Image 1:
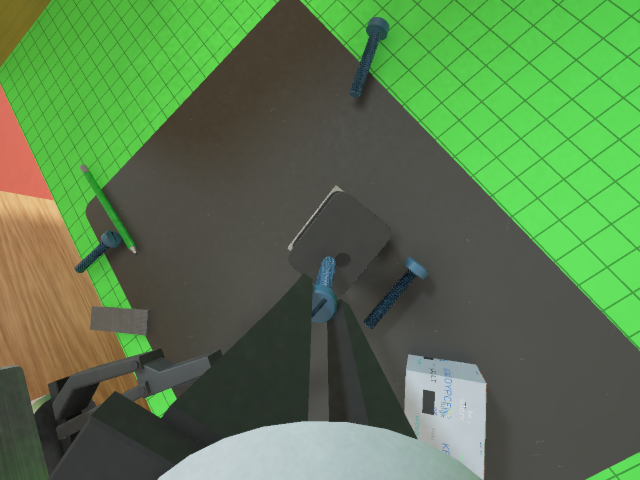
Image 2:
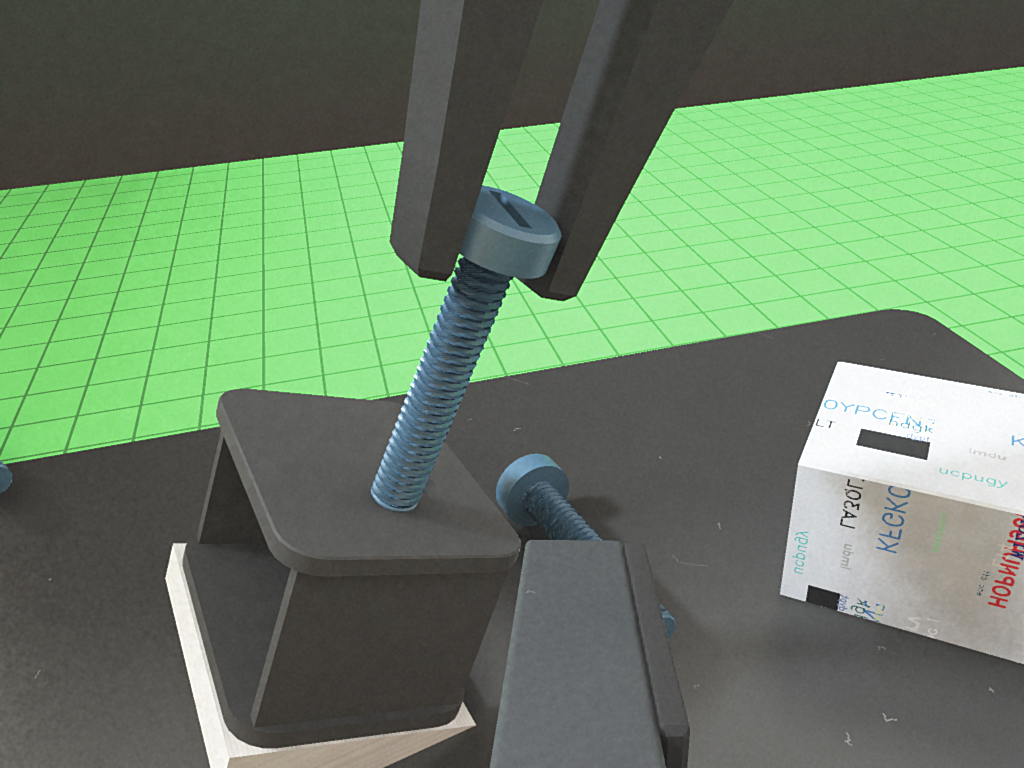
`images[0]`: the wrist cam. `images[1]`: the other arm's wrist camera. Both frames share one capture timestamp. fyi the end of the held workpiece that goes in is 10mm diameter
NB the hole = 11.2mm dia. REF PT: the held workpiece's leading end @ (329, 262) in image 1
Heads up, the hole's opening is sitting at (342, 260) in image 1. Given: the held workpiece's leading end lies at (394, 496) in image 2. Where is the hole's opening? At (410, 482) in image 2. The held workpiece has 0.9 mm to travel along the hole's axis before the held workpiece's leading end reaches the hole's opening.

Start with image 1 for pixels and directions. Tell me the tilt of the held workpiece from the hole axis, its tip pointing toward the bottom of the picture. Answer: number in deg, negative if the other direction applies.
-7

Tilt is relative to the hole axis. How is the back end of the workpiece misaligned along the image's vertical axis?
Tilted down

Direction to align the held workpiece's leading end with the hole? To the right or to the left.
Right

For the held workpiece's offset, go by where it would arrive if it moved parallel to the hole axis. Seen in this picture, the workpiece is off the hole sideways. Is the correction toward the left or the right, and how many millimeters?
Toward the right, 10 mm

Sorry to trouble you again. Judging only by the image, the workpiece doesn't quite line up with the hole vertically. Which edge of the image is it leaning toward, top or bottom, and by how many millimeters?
Bottom, 2 mm

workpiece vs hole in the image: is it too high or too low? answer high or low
low
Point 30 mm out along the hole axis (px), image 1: (346, 272)
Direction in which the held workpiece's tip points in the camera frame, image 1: [0.12, -0.29, 0.95]
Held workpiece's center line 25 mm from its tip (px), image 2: (435, 395)
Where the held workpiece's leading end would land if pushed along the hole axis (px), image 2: (393, 500)
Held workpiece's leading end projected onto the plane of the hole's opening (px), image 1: (328, 262)
